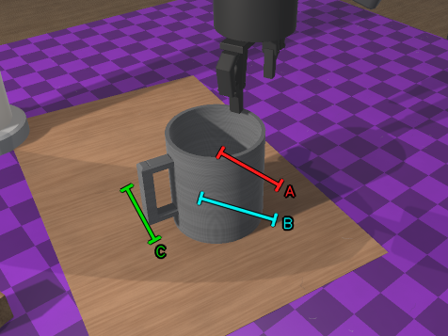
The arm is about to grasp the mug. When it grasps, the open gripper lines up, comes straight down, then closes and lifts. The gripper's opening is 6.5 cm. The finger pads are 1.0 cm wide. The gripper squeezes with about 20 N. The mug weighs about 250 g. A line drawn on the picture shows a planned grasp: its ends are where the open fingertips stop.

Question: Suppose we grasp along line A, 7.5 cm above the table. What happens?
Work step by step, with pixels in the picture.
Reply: Open fingertips: [220, 152] and [279, 185]
Way in: clear.
The fingers overlap it by 1.8 cm from their tips.
Width at the pads: 0.3 cm
Once gripped, the pads press on it head-on.
Weight: about 250 g
Center of mass: [211, 181], 4.3 cm horizontally from the middle of where it's gripped
The pads can hold that.
Answer: It's held firmly, and lifts cleanly.
